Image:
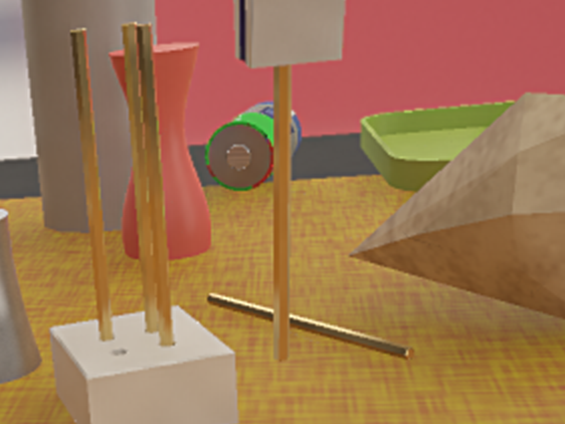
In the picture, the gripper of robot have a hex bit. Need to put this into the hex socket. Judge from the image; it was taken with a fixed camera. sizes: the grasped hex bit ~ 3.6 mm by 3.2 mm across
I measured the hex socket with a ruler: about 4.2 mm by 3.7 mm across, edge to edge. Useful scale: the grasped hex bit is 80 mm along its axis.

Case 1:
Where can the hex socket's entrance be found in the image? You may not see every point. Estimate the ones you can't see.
[119, 352]
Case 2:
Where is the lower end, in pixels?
[281, 358]
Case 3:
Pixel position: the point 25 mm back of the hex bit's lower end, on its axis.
[281, 253]
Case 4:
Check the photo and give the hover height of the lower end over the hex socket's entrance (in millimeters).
1.7
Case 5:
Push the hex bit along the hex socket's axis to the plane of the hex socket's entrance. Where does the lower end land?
[281, 365]
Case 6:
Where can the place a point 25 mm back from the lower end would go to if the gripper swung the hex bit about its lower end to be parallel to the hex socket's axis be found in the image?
[277, 251]
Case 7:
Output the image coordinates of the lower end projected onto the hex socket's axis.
[118, 345]
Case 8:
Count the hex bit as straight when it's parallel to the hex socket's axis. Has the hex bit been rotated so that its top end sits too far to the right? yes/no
yes
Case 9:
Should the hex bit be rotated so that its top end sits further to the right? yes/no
no
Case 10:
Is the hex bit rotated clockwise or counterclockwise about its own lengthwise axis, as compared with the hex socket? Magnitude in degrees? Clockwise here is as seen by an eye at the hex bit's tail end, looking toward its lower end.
Unclear from this view: somewhere between 44° clockwise and 13° counterclockwise. I'd look again from closer, or from another side.
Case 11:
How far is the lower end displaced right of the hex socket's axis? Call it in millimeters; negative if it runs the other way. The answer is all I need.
37.6
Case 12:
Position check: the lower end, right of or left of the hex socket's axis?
right
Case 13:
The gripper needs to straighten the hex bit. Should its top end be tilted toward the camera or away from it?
away
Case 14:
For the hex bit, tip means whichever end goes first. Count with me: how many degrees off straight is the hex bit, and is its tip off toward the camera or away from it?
4 degrees, away from the camera.
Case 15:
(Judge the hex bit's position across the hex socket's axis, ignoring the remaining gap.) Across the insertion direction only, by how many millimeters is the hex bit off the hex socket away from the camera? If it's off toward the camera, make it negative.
-15.9 mm
